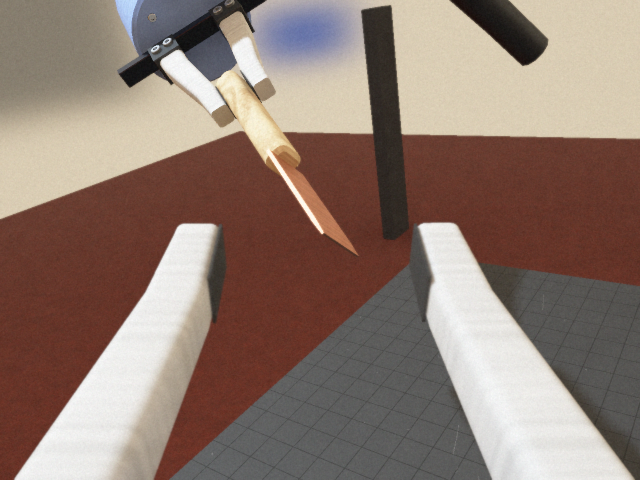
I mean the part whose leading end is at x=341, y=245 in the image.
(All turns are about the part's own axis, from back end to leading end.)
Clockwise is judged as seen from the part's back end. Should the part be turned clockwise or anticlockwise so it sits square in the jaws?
Anticlockwise

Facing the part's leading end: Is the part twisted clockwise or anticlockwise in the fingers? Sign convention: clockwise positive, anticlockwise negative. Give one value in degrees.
-17
